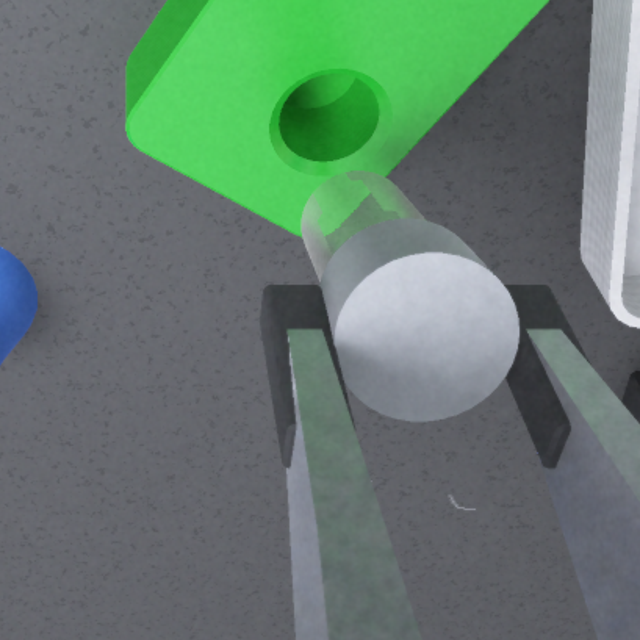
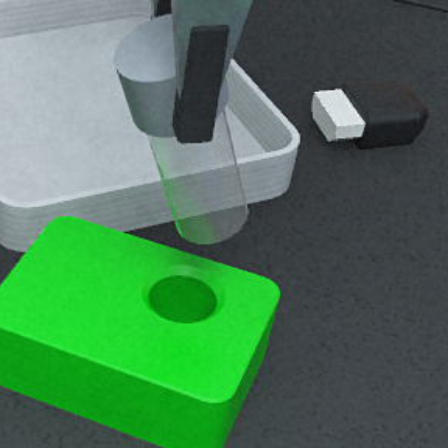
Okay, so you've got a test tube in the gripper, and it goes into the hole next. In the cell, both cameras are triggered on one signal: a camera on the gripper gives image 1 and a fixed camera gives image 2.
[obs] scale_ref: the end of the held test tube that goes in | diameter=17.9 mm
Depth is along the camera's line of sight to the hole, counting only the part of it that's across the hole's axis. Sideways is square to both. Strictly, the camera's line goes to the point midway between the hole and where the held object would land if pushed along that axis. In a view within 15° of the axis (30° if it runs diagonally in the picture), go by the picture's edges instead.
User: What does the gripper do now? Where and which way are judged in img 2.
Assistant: Swing the test tube's rear end 18° right and 9° away from the camera, pivoting on its tip. Shift the test tube 4.4 mm left and 2.1 mm towards the camera. Then slide it straight in.
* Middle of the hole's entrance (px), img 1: (330, 124)
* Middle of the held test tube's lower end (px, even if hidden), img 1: (354, 221)
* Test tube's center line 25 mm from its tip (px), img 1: (382, 268)
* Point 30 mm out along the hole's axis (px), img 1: (360, 218)
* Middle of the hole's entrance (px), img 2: (183, 293)
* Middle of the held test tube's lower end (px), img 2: (212, 219)
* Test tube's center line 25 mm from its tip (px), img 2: (191, 144)
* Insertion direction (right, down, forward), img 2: [-0.02, 0.66, 0.75]
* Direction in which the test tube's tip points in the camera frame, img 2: [0.31, 0.56, 0.77]
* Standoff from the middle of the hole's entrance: 24.1 mm
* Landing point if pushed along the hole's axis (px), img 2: (200, 290)
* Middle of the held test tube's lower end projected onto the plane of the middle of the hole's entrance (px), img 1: (331, 147)
